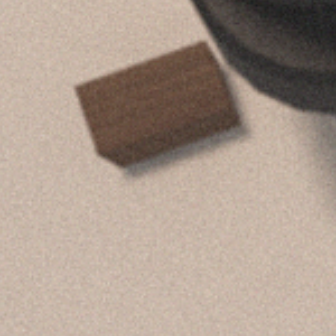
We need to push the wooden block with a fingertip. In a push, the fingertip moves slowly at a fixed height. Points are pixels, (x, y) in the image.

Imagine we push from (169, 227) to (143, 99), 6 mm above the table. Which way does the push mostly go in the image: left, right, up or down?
up

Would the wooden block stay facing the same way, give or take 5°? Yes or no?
No
